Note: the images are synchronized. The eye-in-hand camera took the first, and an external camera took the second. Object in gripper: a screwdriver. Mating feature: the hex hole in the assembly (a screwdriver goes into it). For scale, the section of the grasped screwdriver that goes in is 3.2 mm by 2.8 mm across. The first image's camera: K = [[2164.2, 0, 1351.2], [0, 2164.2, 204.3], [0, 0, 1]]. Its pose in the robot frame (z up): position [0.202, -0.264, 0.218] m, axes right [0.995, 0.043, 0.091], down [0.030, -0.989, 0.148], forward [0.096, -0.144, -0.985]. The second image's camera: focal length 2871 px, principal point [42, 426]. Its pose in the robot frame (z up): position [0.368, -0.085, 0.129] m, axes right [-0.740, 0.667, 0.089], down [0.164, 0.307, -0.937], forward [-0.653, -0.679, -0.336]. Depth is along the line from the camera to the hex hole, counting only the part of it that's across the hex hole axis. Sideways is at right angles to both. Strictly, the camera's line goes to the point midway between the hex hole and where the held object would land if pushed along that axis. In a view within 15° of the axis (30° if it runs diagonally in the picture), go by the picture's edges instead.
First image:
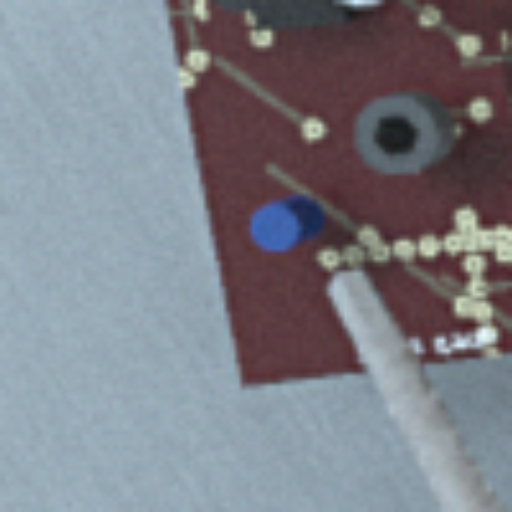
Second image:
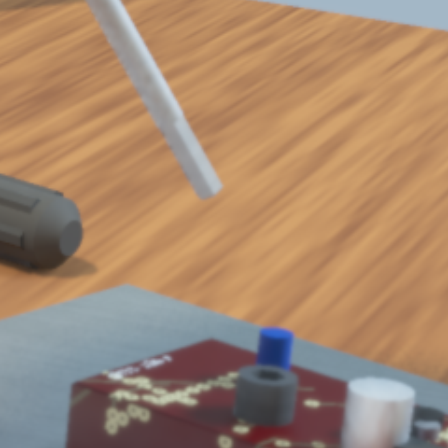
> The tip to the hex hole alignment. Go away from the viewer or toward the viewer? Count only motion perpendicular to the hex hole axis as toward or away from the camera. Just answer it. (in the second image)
toward
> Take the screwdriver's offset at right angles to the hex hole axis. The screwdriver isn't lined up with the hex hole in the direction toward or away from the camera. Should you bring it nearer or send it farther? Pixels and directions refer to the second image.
Nearer
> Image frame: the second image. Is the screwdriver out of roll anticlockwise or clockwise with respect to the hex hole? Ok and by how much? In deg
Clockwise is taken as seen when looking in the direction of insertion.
Unclear from this view: somewhere between 32 degrees clockwise and 1 degree clockwise. I'd look again from closer, or from another side.
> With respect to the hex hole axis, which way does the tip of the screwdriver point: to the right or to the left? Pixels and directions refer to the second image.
right
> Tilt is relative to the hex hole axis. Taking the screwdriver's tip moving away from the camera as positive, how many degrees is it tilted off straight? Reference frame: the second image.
13°
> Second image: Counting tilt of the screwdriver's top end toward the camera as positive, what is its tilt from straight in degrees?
13°
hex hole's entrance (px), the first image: [395, 135]
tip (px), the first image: [350, 285]
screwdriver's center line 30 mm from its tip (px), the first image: [454, 476]
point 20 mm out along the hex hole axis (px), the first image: [305, 166]
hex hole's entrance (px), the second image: [268, 375]
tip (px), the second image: [210, 192]
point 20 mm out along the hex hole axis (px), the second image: [289, 203]
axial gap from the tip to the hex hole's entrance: 19.1 mm
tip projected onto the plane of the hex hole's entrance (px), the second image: [192, 354]
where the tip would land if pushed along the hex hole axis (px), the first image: [431, 244]
